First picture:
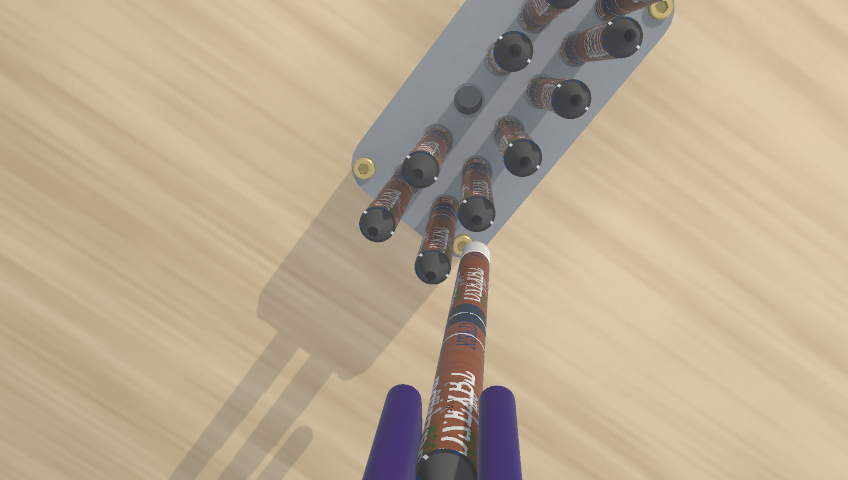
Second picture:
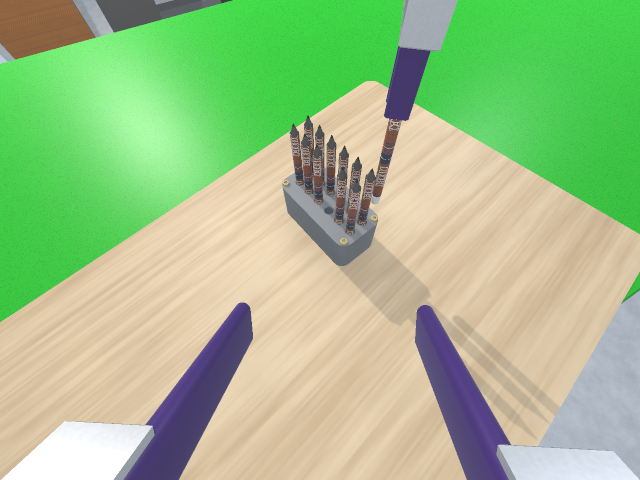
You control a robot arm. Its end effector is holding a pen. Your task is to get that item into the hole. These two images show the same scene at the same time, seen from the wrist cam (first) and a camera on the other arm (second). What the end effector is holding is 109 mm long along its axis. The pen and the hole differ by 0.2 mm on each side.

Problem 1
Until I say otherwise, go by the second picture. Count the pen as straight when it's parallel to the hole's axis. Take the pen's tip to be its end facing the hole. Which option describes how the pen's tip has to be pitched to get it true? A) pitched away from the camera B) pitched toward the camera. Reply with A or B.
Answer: B
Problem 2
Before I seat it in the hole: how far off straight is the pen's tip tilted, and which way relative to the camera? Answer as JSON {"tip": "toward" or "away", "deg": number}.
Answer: {"tip": "away", "deg": 2}
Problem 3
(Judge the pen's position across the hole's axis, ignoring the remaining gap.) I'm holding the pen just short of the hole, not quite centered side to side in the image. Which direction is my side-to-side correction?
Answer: Leftward.
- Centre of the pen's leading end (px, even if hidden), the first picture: (475, 254)
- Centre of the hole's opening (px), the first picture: (468, 100)
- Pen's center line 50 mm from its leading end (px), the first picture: (466, 322)
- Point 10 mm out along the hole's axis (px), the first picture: (467, 101)
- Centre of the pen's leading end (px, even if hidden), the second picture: (374, 201)
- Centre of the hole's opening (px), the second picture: (328, 210)
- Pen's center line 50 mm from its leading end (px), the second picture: (385, 160)
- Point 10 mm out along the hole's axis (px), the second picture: (328, 203)
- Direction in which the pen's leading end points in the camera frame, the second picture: [0.02, 0.44, 0.90]
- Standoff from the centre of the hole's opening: 20.6 mm
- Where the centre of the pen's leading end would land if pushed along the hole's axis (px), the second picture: (371, 215)
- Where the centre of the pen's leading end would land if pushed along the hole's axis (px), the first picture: (475, 235)
